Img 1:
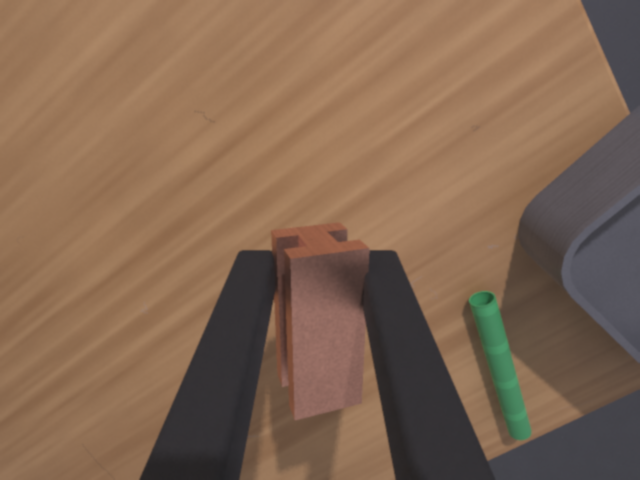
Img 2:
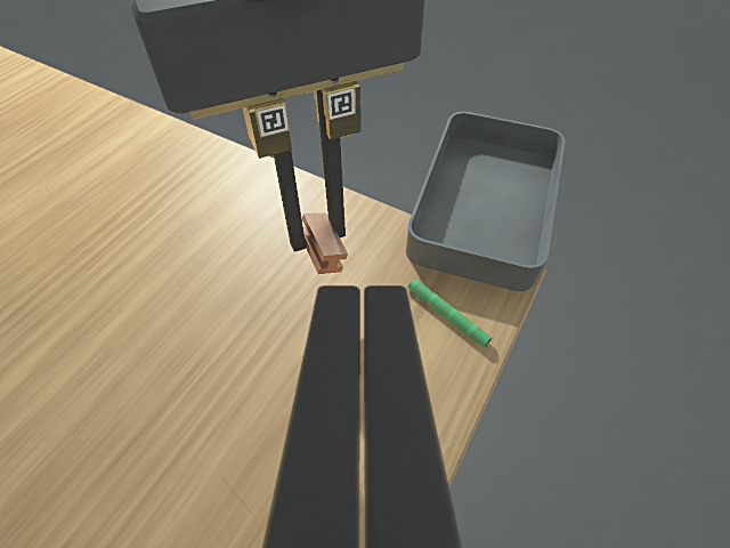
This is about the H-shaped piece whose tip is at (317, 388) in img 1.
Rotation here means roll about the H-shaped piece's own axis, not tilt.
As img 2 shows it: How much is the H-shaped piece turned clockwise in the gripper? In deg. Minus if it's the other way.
18.6
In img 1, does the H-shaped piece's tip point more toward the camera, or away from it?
Away
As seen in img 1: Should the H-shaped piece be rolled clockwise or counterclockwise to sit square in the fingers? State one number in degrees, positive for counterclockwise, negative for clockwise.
-18.6
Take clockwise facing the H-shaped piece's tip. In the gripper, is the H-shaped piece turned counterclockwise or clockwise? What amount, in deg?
Clockwise, 18.6°
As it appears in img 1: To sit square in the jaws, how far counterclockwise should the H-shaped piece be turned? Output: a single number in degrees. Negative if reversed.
-18.6
